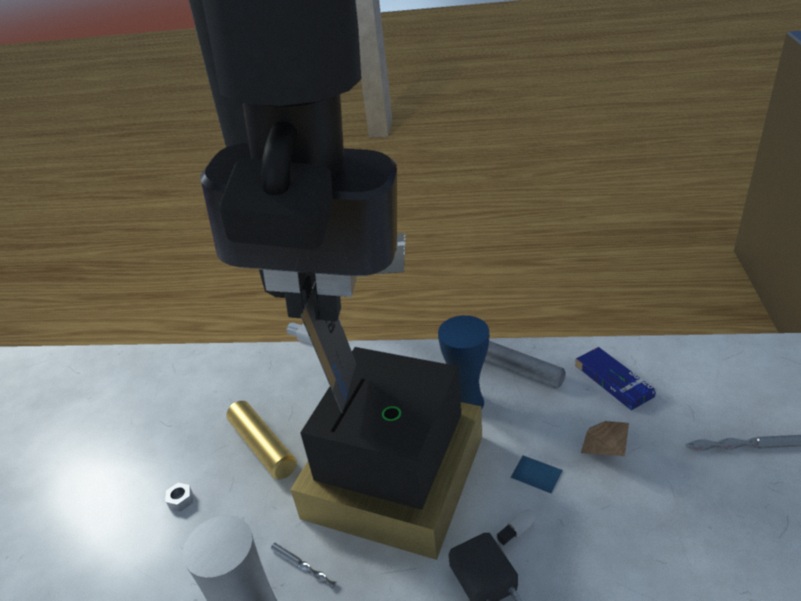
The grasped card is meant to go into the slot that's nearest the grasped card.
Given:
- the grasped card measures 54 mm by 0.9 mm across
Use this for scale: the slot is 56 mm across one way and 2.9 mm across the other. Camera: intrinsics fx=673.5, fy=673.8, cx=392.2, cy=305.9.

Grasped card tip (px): (349,387)
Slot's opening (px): (348,404)
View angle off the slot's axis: 45.1°
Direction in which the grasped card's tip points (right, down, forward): [0.26, 0.80, 0.53]
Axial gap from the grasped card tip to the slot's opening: 12.1 mm
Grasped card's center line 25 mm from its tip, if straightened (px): (344,362)
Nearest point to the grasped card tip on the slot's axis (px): (346,392)
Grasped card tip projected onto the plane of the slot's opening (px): (351,398)

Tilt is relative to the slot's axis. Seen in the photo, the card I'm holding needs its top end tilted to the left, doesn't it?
No

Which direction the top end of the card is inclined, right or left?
It is inclined to the left.

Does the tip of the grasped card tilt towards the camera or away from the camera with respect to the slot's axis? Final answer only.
Towards

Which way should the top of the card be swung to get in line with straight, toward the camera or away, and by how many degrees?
Toward the camera, 5.8°

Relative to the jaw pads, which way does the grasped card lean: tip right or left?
Right

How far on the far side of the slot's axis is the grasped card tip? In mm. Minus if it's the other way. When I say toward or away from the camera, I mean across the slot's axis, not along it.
+4.8

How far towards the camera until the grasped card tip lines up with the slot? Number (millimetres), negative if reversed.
+4.8

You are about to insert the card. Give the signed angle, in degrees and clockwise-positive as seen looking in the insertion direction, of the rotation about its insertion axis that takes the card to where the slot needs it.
+14.1°

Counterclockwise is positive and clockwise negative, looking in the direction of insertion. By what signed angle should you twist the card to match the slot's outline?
-14.1°
